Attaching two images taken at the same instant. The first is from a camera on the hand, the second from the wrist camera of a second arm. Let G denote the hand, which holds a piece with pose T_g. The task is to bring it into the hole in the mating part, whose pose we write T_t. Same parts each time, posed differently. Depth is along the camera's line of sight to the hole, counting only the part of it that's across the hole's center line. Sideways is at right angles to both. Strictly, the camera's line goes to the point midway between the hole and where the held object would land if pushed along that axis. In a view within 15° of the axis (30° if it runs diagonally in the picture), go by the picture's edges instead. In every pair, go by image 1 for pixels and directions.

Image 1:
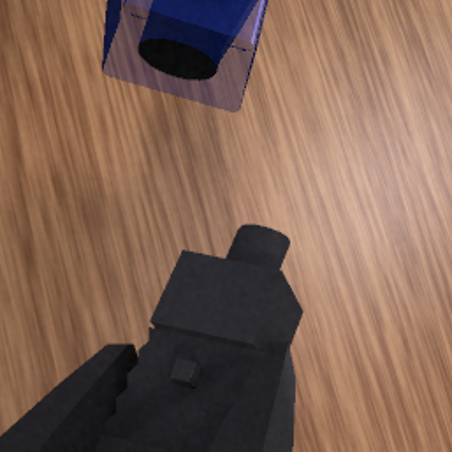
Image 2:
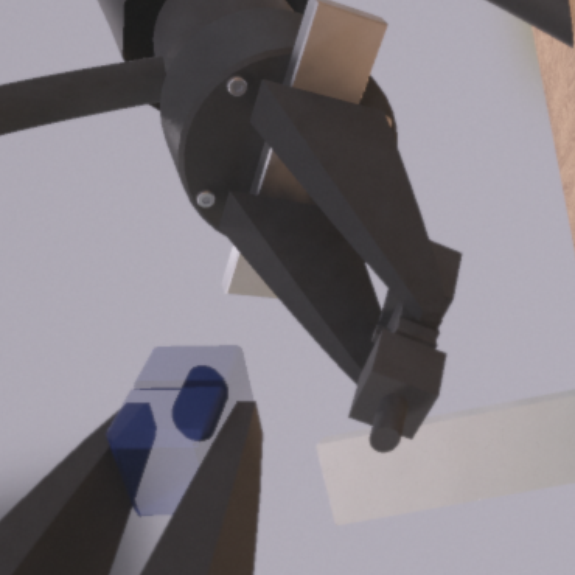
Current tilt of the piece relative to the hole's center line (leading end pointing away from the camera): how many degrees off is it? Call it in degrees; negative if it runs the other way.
-6
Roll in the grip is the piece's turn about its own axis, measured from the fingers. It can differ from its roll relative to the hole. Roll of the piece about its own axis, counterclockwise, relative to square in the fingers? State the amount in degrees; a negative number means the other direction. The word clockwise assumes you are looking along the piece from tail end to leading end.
0
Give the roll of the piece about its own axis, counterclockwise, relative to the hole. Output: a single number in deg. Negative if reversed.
25
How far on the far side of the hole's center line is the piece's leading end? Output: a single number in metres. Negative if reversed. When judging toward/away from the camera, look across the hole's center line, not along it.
0.030
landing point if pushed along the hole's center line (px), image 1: [270, 206]

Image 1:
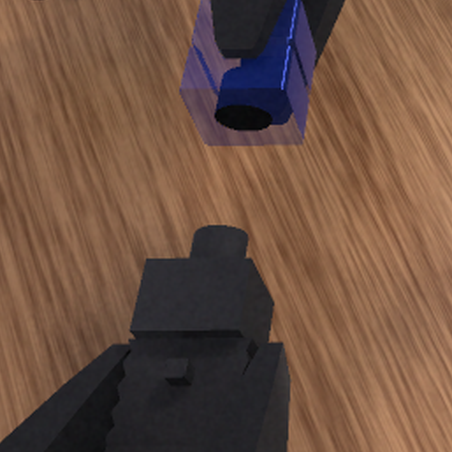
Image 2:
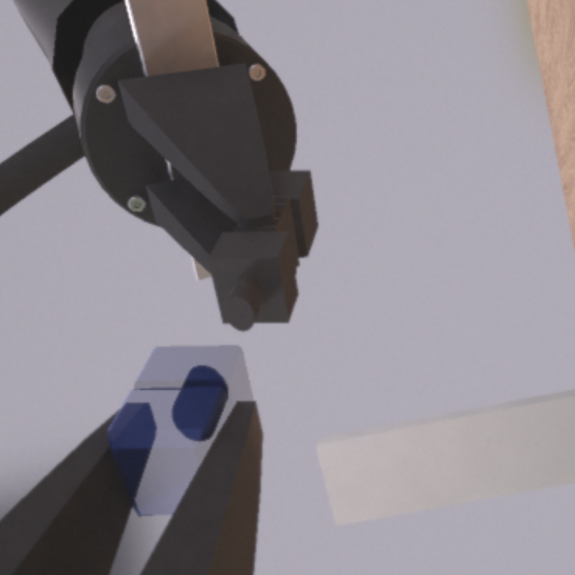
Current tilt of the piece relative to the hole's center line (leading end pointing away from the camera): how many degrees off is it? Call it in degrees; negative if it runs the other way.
0
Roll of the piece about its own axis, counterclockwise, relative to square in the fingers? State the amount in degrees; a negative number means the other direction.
0
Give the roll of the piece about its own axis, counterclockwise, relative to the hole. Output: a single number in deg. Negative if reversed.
0
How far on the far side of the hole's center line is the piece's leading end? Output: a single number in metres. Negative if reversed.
0.000
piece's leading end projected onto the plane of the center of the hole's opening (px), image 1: [243, 118]
